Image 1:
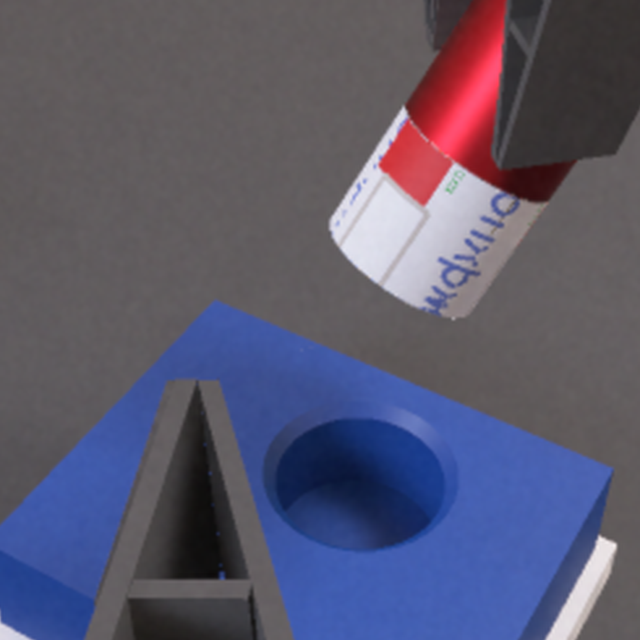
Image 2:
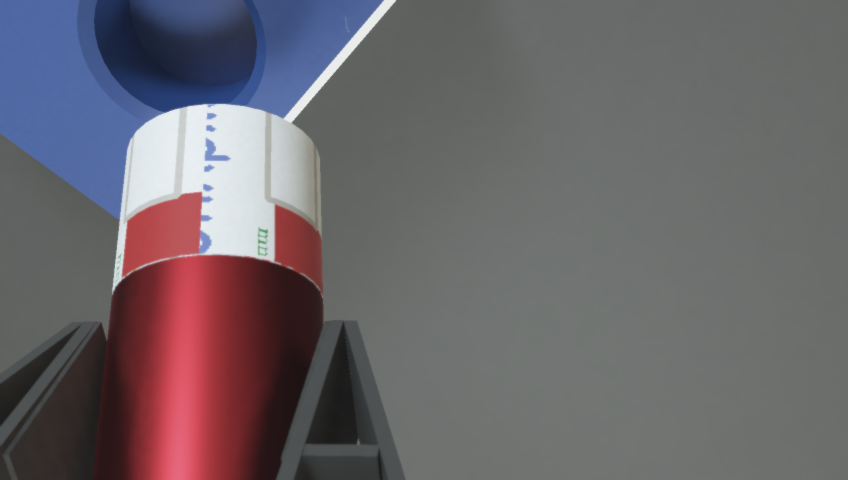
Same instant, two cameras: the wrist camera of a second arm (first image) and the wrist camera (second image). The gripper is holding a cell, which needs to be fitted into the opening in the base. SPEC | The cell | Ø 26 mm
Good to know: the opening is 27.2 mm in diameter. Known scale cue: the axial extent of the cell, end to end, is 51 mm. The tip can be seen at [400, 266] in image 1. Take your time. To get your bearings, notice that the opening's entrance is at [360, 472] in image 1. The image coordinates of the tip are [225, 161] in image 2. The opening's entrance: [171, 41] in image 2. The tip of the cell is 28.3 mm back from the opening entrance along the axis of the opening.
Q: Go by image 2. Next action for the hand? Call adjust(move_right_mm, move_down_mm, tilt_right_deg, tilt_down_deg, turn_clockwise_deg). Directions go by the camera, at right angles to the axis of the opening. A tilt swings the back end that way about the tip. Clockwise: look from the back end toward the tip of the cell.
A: adjust(-16.1, -8.5, -8, -32, 0)
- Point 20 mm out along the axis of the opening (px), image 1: [366, 384]
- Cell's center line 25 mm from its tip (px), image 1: [488, 135]
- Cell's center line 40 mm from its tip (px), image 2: [214, 443]
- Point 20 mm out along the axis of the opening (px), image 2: [125, 79]
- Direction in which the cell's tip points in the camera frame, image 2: [-0.08, -0.86, 0.50]
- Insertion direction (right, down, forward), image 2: [0.08, -0.47, 0.88]
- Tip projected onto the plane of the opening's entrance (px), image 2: [272, 93]
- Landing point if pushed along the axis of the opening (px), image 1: [390, 393]

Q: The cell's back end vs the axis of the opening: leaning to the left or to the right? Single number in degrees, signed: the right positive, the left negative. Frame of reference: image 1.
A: 28

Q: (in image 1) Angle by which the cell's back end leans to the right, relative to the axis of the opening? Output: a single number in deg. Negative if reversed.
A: 28
